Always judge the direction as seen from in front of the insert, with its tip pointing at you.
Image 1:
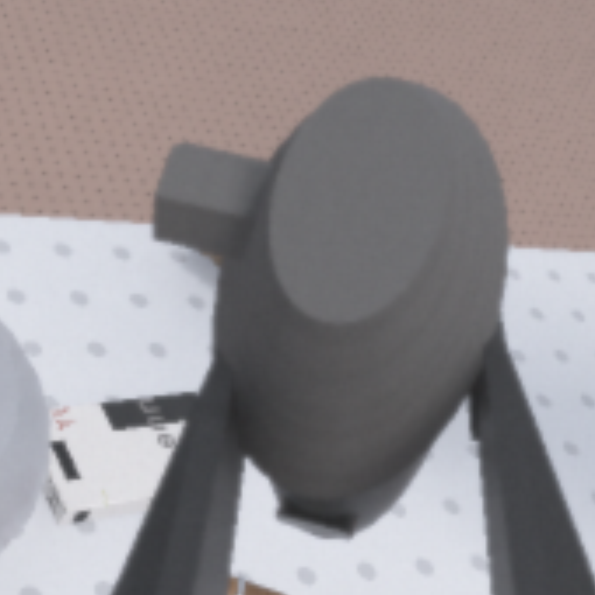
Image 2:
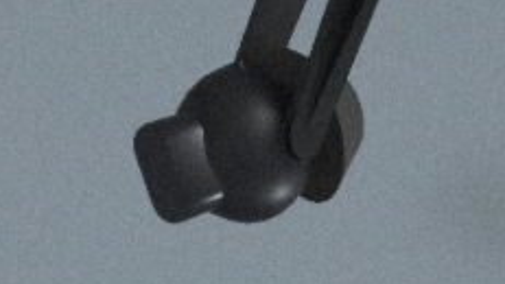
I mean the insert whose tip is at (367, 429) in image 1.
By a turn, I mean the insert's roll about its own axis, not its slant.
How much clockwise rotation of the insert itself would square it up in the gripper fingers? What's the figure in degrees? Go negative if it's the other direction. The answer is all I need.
+14

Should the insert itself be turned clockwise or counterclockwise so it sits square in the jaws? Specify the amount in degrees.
clockwise, 14°
